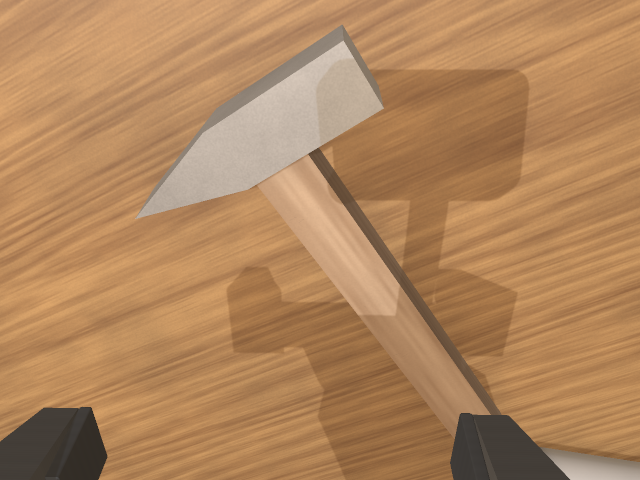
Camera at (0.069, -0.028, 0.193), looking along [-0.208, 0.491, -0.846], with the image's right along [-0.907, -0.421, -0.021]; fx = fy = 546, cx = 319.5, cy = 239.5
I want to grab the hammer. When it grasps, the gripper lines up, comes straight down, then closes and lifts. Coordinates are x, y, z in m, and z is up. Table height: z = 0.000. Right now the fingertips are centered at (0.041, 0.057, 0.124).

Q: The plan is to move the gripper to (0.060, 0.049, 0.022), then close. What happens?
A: It's held firmly, and lifts cleanly.

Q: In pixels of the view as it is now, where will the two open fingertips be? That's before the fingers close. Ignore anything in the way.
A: (158, 152) and (361, 153)

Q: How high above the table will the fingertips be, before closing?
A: 0.022 m

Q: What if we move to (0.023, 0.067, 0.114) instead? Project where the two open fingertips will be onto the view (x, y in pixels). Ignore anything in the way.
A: (185, 447) and (491, 453)

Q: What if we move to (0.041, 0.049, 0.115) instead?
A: (125, 372) and (467, 377)

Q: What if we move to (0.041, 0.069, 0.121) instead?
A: (92, 455) and (419, 461)

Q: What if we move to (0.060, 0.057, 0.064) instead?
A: (111, 237) and (357, 239)
